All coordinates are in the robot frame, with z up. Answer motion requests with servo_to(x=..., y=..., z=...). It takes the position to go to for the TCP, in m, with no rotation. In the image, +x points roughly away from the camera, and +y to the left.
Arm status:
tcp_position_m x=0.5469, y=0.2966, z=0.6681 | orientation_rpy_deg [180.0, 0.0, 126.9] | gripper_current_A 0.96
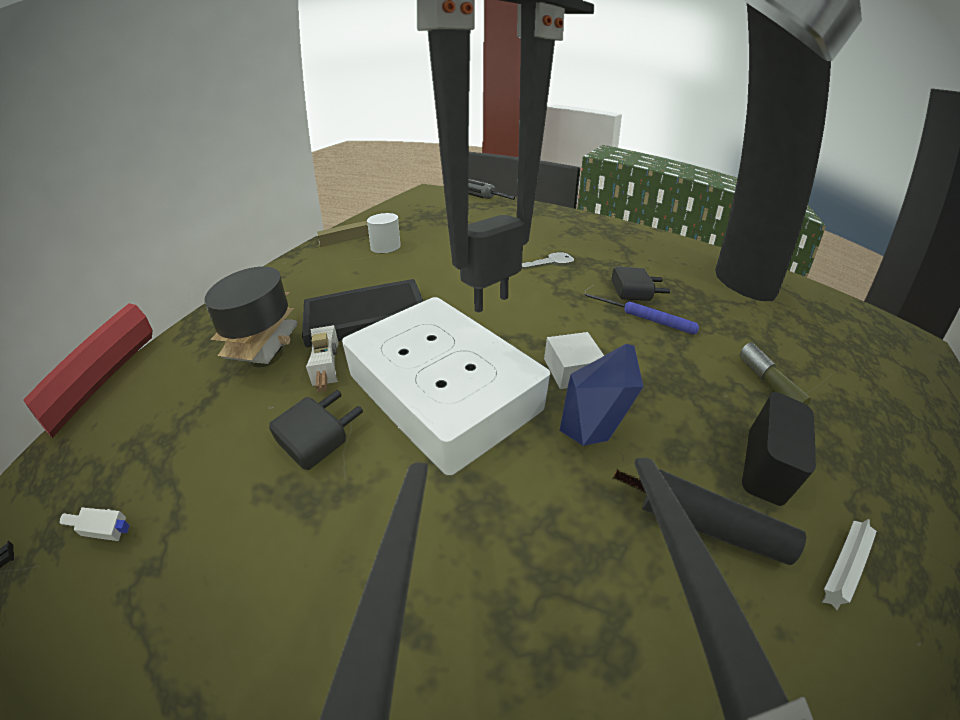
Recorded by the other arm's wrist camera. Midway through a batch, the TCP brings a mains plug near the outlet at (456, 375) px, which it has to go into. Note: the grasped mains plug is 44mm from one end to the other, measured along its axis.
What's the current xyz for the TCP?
x=0.5469, y=0.2966, z=0.6681

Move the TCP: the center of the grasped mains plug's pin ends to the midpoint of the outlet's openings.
servo_to(x=0.5203, y=0.3168, z=0.6438)
